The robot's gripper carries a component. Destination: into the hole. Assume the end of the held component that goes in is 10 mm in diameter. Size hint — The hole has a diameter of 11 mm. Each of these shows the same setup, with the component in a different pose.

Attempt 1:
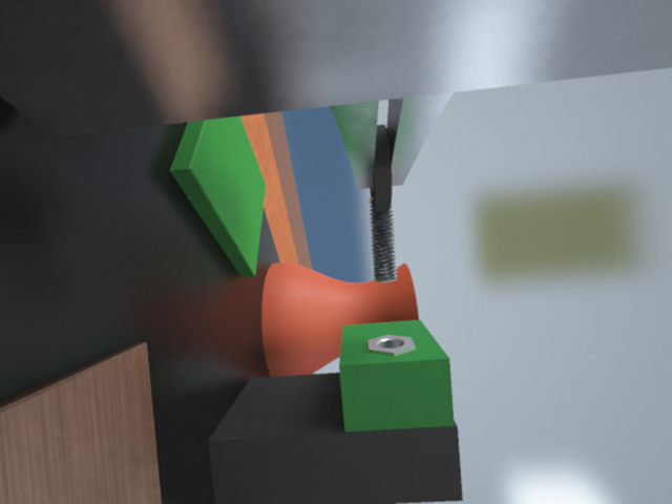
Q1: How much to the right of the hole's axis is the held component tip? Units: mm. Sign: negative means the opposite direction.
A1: 0.0
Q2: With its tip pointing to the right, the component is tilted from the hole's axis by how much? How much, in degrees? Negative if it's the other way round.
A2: -1
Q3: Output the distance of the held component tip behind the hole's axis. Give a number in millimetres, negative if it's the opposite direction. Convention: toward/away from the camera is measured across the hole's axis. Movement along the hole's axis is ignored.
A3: -2.7
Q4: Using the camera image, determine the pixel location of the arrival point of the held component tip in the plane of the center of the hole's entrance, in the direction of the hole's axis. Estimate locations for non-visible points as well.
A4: [390, 345]

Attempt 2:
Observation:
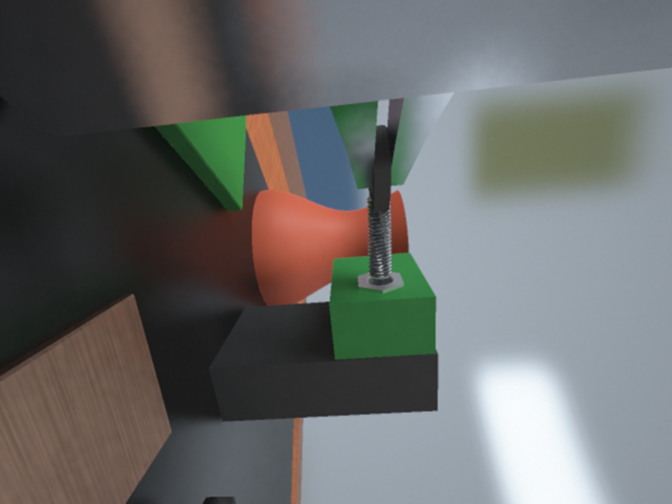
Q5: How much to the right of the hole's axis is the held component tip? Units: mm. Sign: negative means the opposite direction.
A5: 0.2
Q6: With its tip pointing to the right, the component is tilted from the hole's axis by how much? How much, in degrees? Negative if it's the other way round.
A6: -2
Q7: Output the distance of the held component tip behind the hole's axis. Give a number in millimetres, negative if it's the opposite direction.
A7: -0.1
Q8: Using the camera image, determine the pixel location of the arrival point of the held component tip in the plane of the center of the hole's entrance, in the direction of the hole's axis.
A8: [380, 279]

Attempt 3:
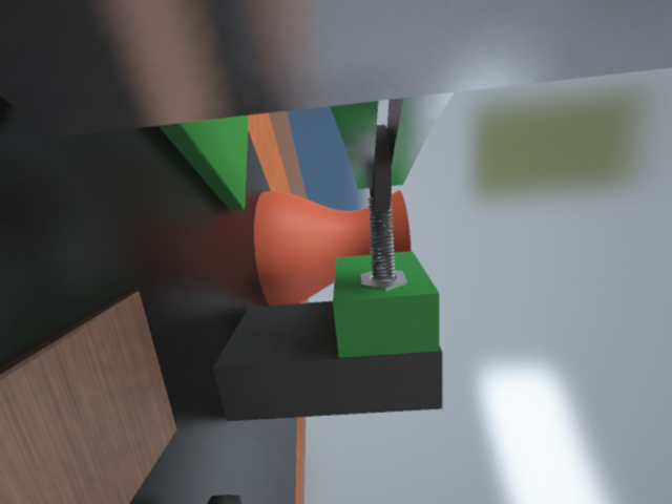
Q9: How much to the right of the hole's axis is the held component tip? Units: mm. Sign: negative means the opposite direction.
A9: 0.2
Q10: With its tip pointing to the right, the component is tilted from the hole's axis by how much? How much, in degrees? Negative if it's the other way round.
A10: -1
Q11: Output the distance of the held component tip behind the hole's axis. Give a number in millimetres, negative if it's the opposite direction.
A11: -5.7
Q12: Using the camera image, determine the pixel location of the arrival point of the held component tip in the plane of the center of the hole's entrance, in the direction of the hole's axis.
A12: [383, 282]

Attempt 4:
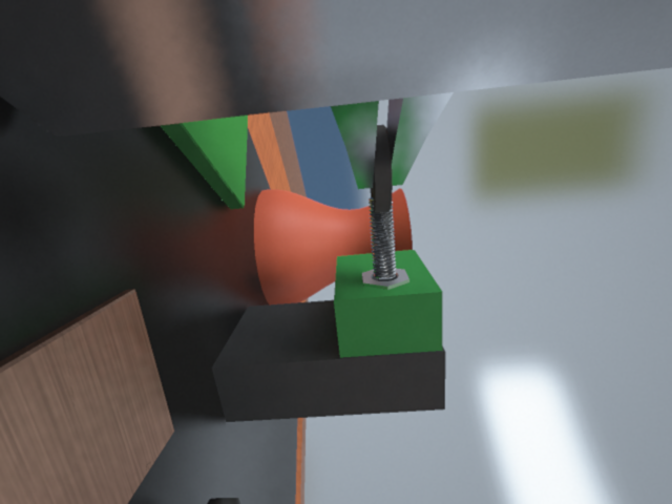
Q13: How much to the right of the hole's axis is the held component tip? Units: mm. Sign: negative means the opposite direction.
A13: 0.0
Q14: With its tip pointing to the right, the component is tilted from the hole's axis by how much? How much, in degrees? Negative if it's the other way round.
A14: 0
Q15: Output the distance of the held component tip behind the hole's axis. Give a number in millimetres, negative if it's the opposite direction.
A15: 0.0
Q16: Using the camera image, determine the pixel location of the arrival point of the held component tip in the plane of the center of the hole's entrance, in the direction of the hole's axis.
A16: [384, 275]

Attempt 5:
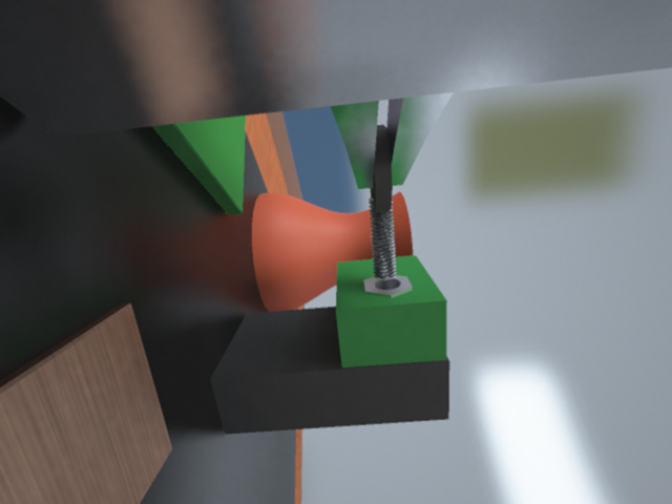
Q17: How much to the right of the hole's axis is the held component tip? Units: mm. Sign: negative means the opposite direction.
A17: -0.7
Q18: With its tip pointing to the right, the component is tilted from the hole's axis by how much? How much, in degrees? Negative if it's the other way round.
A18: 0
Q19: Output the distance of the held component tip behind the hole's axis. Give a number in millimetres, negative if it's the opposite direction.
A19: 3.0
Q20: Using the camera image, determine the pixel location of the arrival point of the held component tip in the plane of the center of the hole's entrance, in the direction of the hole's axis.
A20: [385, 280]

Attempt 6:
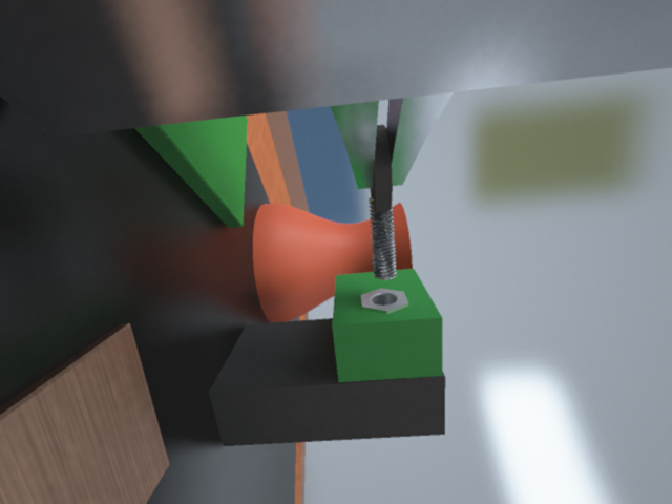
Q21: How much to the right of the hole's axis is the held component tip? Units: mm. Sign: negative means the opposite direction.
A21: 1.1
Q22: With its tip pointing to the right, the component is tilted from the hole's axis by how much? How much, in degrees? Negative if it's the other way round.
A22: 0
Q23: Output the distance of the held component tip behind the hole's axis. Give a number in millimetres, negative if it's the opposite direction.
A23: 3.8
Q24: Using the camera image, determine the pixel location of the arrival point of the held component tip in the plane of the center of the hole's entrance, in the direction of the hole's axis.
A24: [386, 294]

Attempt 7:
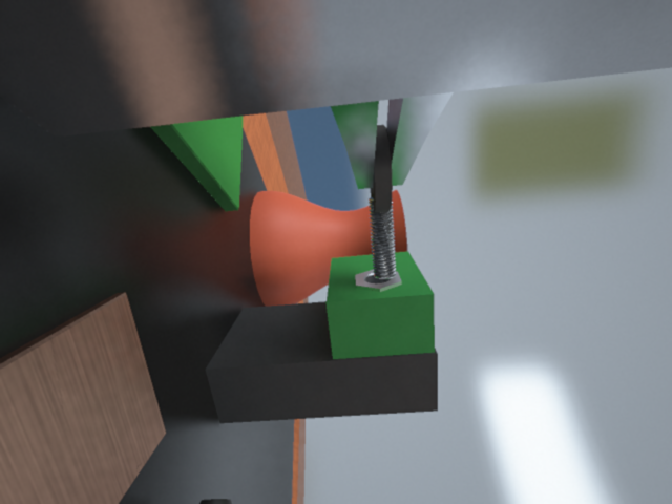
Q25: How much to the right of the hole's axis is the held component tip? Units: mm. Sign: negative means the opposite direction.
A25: 3.2
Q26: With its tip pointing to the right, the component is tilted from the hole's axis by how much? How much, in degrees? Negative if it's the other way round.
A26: 0
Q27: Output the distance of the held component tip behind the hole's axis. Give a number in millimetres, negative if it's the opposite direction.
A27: -0.1
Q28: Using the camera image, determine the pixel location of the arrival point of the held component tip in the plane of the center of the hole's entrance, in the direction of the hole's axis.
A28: [384, 277]

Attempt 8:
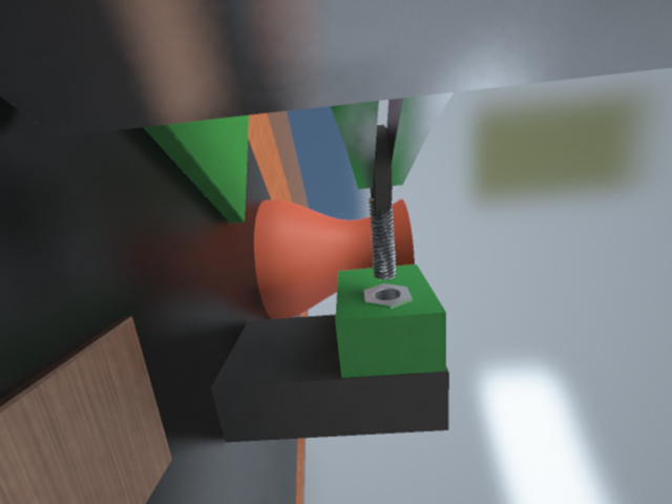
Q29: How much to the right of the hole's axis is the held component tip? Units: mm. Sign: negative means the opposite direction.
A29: -0.5
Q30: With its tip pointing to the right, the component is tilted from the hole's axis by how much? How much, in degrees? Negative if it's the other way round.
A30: 0
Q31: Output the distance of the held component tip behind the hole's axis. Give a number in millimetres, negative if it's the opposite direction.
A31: 4.1
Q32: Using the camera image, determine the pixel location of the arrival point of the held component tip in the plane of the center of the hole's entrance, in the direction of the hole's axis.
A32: [385, 289]
